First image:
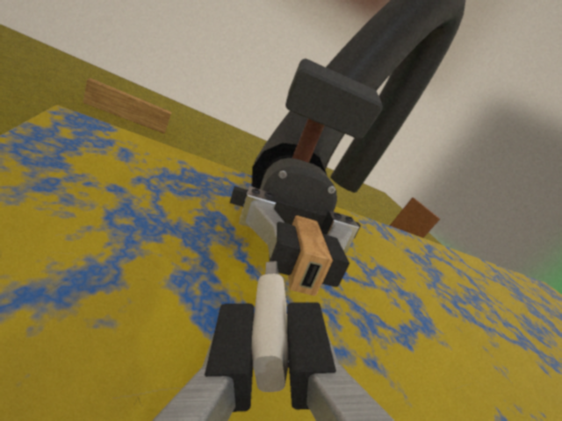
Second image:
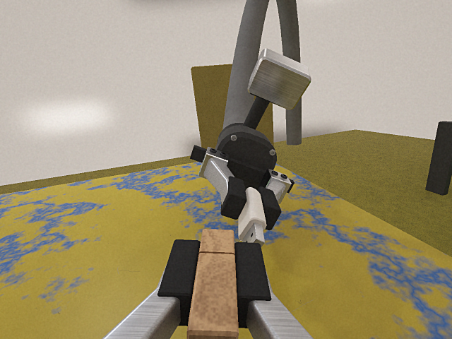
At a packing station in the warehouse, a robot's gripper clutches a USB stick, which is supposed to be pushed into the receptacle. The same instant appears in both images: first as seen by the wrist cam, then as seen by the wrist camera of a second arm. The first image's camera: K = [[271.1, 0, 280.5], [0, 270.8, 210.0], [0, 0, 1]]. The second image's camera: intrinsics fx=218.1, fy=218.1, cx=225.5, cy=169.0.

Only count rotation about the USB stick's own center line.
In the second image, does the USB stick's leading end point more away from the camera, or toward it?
Toward
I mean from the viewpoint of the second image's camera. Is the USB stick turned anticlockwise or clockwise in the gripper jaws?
Clockwise
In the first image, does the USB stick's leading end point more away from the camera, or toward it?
Away
